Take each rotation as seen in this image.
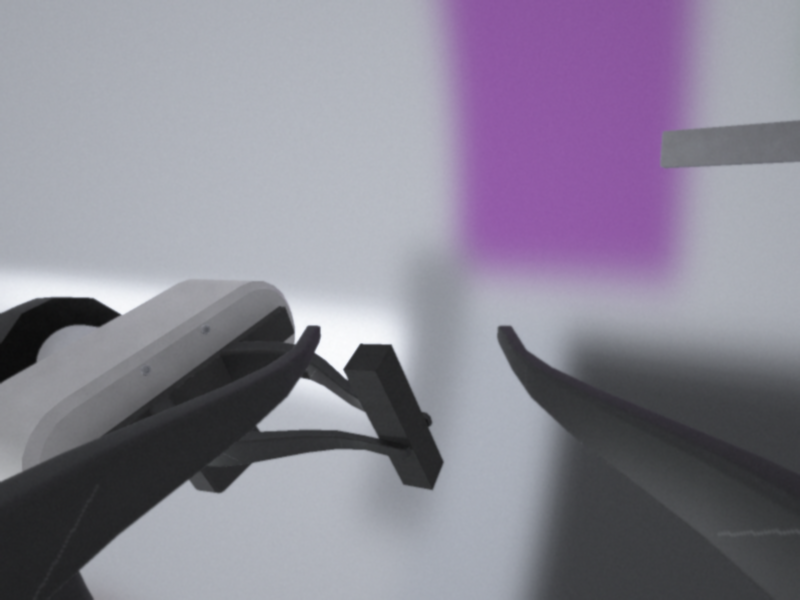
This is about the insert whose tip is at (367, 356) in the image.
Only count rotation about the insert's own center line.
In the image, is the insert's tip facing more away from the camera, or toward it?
toward

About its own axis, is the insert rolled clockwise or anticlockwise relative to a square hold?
anticlockwise

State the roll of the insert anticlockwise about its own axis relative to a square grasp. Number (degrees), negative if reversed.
5
